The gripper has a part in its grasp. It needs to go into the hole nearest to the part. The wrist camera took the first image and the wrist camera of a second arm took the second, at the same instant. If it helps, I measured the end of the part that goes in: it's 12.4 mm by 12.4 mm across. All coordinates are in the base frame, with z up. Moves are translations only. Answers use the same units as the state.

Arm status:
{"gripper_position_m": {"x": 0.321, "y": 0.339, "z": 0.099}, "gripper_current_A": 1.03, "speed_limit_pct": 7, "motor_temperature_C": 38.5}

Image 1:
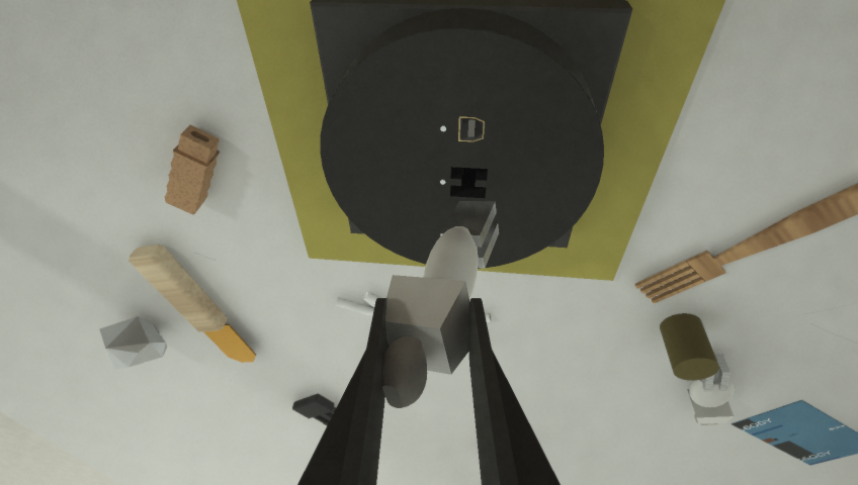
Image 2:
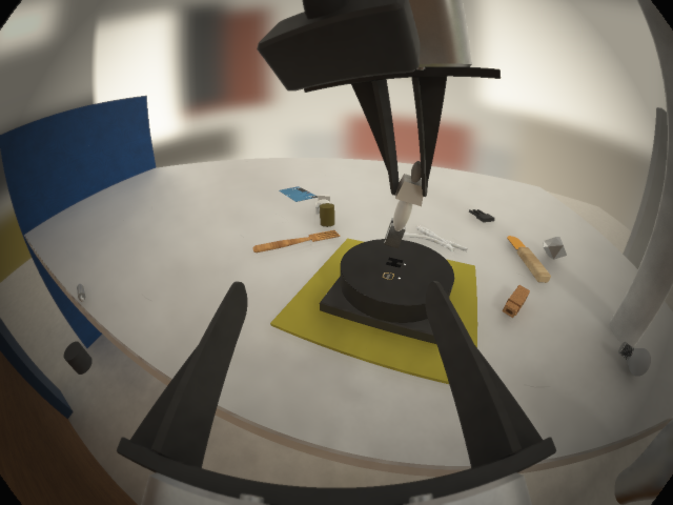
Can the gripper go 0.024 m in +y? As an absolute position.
{"x": 0.321, "y": 0.363, "z": 0.099}
